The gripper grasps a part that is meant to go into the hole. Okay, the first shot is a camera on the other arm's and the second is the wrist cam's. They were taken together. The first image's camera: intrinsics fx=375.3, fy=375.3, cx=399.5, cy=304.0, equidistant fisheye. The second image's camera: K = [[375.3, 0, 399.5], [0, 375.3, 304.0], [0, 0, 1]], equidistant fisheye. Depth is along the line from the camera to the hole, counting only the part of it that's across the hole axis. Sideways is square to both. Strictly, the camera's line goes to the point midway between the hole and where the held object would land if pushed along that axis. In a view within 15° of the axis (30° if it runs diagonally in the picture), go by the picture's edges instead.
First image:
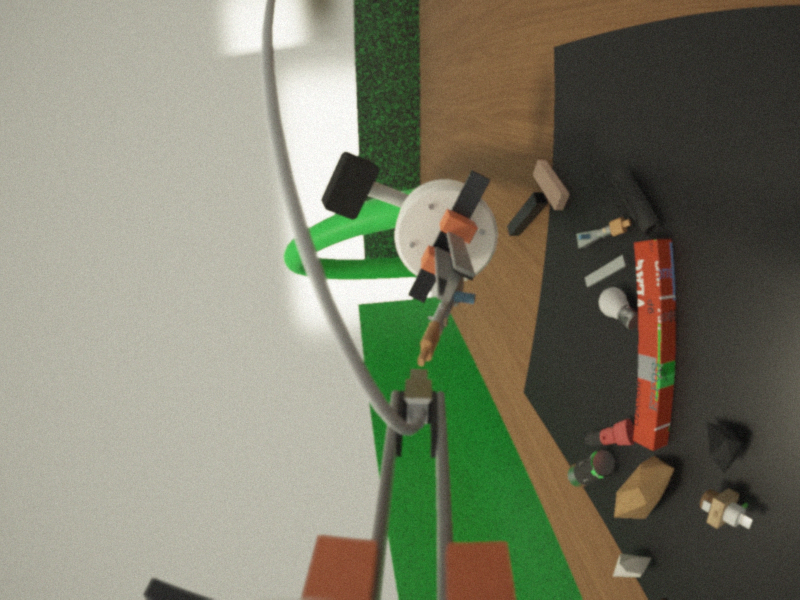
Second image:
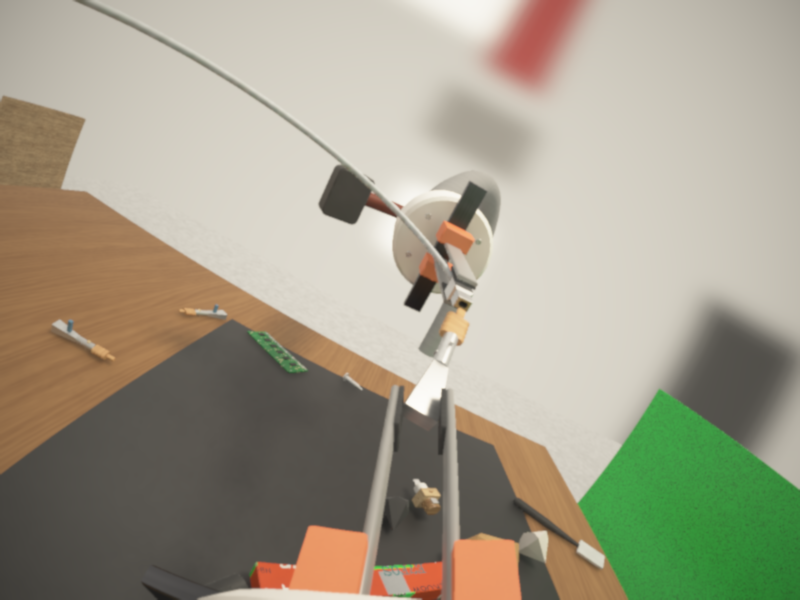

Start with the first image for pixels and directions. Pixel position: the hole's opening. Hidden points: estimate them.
(418, 377)
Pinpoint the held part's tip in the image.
(420, 362)
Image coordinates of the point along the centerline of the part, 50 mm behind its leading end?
(449, 298)
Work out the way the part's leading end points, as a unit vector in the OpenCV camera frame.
[-0.34, 0.55, -0.76]
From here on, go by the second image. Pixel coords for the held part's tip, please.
(461, 311)
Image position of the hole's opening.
(463, 304)
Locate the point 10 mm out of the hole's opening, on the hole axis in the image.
(466, 312)
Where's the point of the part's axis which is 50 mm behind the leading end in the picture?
(433, 379)
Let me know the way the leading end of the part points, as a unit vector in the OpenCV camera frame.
[0.34, -0.52, 0.78]
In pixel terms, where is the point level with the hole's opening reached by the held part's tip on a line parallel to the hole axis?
(458, 303)
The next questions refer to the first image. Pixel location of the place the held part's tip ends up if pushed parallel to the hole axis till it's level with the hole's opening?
(420, 373)
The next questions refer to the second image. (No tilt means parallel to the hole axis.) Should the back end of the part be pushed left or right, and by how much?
Right, 22°
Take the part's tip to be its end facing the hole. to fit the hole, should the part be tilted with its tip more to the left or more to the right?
left
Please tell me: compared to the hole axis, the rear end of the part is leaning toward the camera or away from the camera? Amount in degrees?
Away, 1°
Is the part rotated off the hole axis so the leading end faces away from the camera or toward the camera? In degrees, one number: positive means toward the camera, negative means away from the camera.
1
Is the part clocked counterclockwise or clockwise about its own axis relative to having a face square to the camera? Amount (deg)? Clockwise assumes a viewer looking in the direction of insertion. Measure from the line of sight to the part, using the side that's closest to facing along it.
Unclear from this view: probably between 18° clockwise and 12° counterclockwise. I'd look again from closer, or from another side.
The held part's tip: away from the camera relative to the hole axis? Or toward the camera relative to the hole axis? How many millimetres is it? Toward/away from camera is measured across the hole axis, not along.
Toward, 1.1 mm
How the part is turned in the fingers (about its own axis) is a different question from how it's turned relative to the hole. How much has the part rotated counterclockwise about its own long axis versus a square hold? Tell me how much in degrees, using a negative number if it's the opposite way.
-25
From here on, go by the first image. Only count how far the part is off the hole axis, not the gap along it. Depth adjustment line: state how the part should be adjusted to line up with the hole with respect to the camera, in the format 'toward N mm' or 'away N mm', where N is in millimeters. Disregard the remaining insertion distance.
away 2.1 mm
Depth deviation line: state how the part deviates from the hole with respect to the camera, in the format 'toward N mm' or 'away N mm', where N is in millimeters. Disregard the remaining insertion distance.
toward 2.1 mm
